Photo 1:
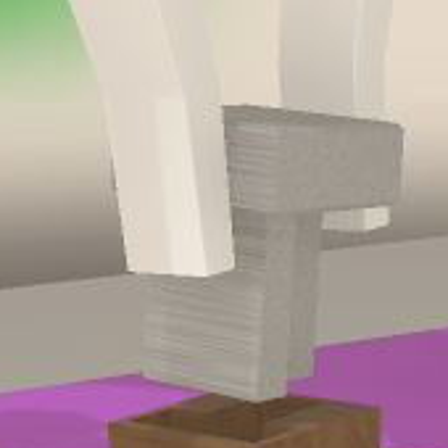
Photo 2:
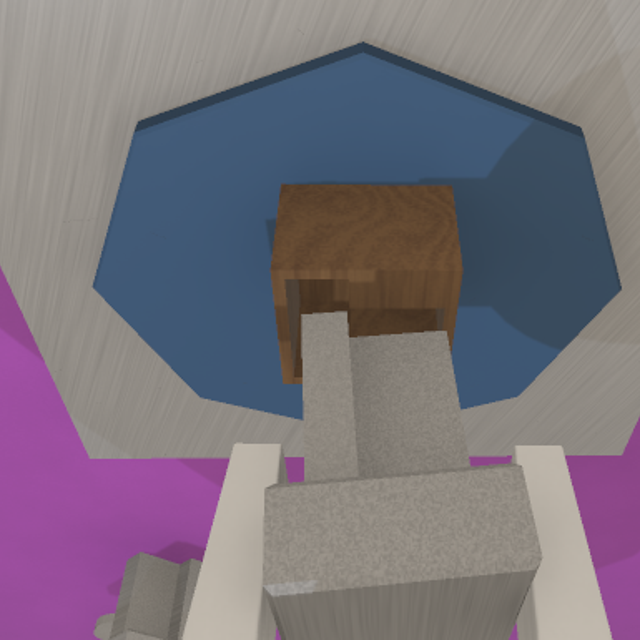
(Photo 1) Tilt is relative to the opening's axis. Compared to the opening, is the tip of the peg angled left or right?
Left.

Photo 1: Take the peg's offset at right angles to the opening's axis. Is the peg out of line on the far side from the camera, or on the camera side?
On the far side from the camera, 2.0 mm.
